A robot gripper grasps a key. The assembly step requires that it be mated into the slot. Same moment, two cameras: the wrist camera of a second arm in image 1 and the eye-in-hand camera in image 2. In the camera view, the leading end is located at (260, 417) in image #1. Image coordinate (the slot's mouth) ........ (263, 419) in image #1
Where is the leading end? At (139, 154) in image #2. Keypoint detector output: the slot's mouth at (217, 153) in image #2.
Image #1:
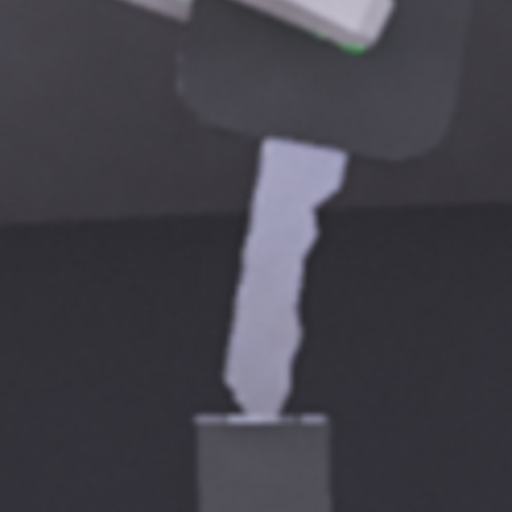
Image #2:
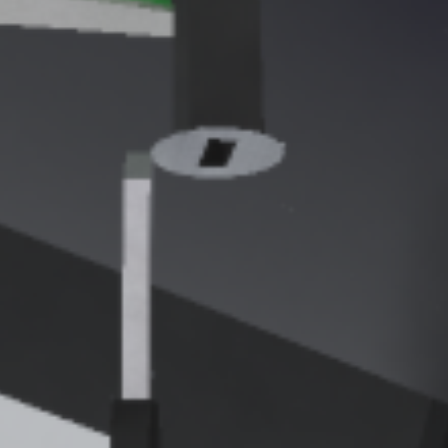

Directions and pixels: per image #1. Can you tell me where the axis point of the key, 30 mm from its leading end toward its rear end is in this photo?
(317, 79)
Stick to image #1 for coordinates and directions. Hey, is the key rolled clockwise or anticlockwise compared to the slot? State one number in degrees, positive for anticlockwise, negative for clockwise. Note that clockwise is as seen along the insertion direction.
+9
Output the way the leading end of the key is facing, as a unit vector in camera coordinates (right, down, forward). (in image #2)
[0.00, -1.00, 0.07]
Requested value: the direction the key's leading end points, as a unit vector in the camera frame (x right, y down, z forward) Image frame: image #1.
[-0.16, 0.99, 0.01]
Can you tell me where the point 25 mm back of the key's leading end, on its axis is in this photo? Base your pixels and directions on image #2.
(137, 414)
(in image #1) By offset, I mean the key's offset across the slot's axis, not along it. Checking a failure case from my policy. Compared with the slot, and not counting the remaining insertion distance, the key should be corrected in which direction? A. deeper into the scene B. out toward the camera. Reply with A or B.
A
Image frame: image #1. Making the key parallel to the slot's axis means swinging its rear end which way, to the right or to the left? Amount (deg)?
Left, 11°
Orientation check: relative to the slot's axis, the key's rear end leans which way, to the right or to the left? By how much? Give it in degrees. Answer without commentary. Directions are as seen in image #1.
Right, 11°
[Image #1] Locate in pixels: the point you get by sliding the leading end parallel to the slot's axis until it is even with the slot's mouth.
(260, 421)
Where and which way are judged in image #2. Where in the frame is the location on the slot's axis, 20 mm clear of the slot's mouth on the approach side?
(221, 353)
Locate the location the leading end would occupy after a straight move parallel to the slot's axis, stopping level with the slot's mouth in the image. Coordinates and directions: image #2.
(139, 150)
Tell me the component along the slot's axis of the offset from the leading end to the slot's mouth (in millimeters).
0 mm
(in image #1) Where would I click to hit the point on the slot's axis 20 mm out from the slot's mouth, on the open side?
(258, 201)
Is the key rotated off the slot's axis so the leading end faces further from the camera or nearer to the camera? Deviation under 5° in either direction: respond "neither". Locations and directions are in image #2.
Nearer
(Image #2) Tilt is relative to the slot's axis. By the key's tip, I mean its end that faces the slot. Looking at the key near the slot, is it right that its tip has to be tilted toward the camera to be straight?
No
